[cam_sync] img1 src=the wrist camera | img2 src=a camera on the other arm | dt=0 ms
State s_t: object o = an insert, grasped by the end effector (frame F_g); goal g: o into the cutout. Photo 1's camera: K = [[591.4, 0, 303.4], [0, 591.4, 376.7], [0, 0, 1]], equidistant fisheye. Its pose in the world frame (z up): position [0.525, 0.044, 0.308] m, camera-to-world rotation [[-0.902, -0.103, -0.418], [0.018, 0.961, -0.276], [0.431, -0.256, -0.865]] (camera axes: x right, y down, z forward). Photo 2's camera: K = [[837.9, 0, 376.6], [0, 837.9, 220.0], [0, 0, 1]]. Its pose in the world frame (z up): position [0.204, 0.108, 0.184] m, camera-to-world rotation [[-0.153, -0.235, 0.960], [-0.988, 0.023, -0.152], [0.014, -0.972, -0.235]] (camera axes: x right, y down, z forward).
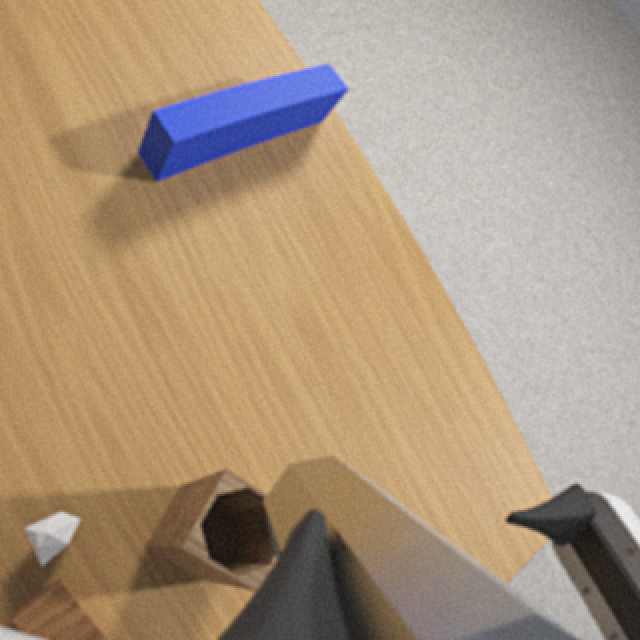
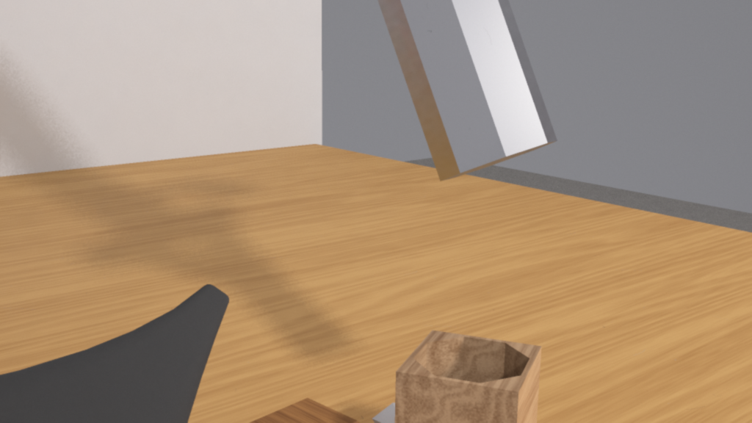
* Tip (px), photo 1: (320, 511)
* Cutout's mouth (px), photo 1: (243, 531)
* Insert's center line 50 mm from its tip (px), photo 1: (357, 563)
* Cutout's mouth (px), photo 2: (471, 358)
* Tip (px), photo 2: (498, 161)
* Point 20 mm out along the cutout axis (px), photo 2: (474, 297)
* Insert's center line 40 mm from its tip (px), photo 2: (454, 33)
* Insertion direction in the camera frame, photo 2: [-0.01, 0.97, 0.24]
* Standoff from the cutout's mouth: 63.2 mm
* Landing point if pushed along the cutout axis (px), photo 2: (489, 361)
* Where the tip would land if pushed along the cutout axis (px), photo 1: (249, 519)
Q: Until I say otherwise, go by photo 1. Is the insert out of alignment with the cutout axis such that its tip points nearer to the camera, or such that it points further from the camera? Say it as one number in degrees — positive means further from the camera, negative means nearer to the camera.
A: 19
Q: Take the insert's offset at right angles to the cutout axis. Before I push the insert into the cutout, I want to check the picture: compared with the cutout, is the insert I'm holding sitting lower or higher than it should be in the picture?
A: higher
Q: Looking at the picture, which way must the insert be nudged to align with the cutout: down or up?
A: Down
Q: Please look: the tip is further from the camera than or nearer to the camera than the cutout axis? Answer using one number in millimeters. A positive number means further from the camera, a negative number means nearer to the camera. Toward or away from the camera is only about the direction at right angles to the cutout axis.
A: 3.2
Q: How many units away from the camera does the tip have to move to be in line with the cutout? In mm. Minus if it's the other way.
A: -3.2
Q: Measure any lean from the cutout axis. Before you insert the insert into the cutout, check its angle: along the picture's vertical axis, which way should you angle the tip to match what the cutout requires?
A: Down
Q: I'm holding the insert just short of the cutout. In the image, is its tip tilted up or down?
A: Up
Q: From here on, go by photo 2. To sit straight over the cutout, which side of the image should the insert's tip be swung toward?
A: Left
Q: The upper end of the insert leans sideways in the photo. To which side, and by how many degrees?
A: Left, 22°
